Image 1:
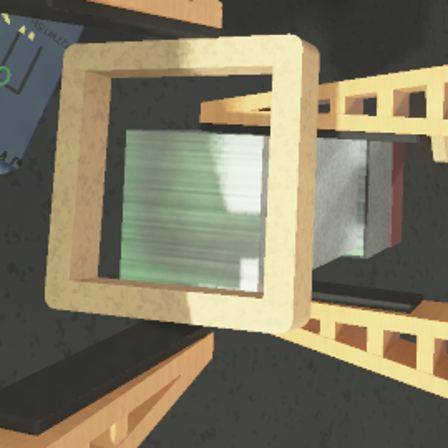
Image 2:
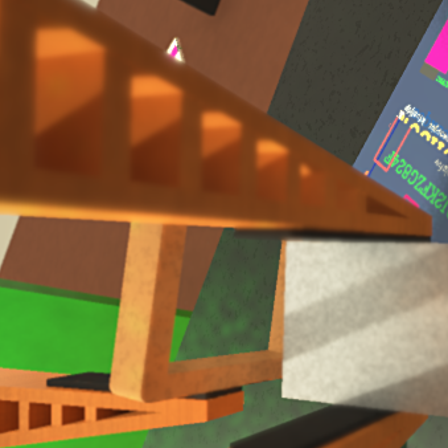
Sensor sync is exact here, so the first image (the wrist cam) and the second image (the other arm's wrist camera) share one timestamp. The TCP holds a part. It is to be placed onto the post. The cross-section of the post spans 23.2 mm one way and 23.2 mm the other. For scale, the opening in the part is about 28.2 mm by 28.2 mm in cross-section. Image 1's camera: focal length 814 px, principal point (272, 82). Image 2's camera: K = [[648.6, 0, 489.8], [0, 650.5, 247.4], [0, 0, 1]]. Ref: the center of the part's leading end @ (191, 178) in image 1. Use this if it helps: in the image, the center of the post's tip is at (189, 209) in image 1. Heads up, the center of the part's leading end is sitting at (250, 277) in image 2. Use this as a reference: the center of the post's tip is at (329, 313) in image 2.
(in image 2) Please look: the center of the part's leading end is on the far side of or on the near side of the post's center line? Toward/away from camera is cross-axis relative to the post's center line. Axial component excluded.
Near side
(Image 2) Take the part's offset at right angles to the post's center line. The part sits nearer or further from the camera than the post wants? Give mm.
Nearer, 6.4 mm.
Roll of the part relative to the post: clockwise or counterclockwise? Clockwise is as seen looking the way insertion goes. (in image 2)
Counterclockwise
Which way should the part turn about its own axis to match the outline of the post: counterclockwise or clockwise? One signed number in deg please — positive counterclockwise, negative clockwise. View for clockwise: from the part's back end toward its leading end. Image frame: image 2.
-2
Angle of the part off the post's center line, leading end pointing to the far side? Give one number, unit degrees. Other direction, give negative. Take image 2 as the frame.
-1
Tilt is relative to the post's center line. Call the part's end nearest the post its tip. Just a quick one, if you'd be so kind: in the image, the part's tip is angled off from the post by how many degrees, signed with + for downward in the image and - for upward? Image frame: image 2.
+5°
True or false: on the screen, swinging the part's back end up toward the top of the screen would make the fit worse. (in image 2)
True
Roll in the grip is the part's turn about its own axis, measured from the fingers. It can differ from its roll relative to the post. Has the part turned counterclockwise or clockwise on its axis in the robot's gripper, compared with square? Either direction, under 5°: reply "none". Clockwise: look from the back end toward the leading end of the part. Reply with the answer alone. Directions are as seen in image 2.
none
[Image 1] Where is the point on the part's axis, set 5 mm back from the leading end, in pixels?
(173, 177)
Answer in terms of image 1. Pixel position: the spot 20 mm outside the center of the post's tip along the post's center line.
(116, 223)
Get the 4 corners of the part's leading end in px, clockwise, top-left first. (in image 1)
(91, 52), (320, 43), (311, 328), (72, 303)
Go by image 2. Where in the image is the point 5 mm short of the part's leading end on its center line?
(227, 274)
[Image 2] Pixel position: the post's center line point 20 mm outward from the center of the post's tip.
(233, 307)
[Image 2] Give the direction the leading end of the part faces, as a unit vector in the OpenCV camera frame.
[0.92, 0.11, -0.38]
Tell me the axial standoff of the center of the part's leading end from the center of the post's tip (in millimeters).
11.2
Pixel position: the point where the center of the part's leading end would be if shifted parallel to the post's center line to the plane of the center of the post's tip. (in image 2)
(308, 280)
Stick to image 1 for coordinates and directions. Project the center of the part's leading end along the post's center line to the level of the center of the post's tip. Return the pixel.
(226, 174)
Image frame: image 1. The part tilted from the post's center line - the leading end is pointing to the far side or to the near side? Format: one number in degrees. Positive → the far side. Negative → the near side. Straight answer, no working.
-1
